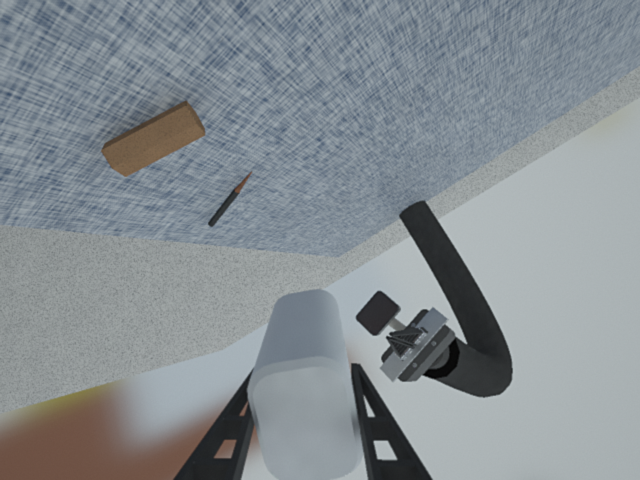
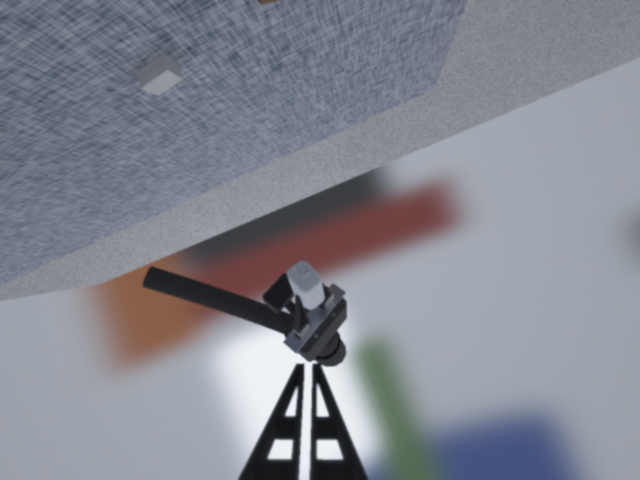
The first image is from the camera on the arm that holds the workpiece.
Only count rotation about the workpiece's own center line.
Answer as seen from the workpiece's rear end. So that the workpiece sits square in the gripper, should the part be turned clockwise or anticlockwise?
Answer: clockwise
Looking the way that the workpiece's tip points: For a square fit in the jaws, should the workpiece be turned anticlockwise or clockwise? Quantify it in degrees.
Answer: clockwise, 11°
